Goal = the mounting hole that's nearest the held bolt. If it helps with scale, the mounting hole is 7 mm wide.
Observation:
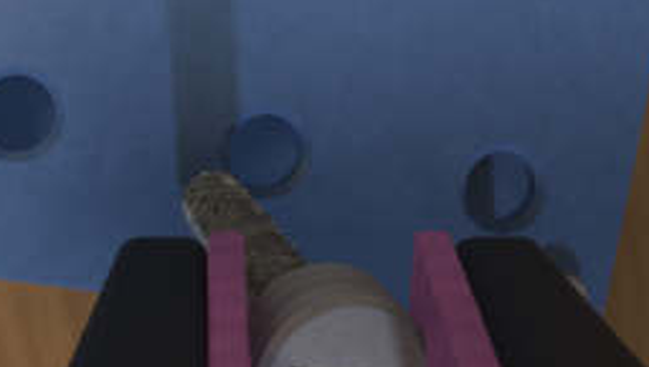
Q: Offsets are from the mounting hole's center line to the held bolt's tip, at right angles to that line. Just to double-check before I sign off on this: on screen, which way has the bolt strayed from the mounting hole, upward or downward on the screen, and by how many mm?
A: Downward, 4.2 mm
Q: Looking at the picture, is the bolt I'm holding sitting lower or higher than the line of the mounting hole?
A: lower
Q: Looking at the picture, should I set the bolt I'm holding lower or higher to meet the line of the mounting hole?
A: higher
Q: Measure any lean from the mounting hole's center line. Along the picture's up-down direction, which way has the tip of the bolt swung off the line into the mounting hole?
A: Upward
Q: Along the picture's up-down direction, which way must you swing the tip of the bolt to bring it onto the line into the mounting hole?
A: Downward
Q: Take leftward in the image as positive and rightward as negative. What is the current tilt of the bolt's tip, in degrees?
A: 6°
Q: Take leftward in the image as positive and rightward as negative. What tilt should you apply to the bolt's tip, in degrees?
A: -6°
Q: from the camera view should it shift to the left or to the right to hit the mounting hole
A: to the right
